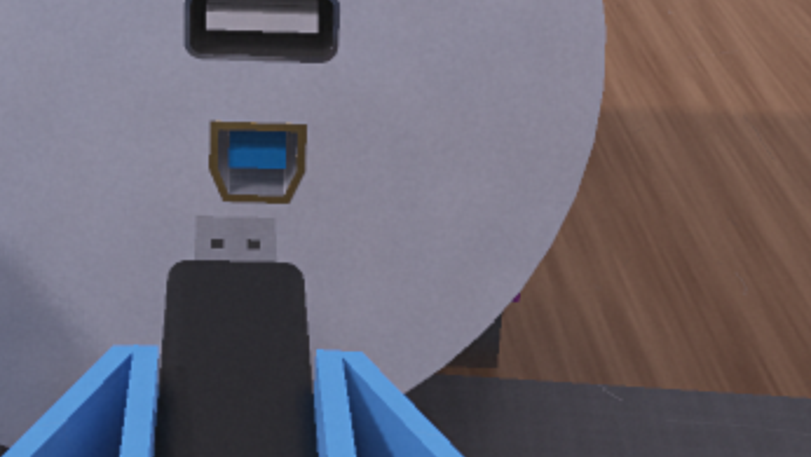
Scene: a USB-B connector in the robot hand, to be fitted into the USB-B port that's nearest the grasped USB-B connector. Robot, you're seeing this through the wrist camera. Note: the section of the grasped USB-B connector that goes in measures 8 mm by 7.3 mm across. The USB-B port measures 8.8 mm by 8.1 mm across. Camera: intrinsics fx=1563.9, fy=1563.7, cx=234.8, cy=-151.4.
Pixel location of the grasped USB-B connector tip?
(234, 247)

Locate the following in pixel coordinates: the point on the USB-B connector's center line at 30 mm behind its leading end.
(234, 430)

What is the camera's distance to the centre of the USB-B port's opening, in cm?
17.8 cm

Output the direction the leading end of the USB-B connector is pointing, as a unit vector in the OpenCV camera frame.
[0.00, -0.26, 0.96]

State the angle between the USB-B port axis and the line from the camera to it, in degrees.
29°

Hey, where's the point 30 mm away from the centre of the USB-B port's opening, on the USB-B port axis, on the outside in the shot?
(253, 323)

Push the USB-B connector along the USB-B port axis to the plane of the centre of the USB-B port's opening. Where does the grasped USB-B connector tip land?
(238, 171)

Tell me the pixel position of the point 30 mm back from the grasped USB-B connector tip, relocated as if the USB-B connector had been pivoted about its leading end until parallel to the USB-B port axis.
(225, 444)

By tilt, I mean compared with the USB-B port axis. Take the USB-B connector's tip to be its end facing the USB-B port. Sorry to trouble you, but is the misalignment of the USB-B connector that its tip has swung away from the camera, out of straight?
Yes

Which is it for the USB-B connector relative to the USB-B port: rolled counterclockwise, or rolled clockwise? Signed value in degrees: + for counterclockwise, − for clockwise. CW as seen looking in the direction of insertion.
0

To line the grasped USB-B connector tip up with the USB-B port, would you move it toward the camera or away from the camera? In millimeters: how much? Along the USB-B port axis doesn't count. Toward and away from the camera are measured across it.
toward, 1.1 mm

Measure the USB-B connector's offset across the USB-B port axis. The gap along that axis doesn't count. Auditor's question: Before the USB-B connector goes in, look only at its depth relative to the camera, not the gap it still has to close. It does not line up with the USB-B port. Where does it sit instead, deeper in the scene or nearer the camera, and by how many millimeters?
Deeper in the scene, 1.1 mm

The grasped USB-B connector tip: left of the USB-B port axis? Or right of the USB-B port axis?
left

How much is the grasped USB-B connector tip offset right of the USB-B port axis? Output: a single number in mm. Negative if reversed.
-2.1

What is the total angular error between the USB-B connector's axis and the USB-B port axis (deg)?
3°
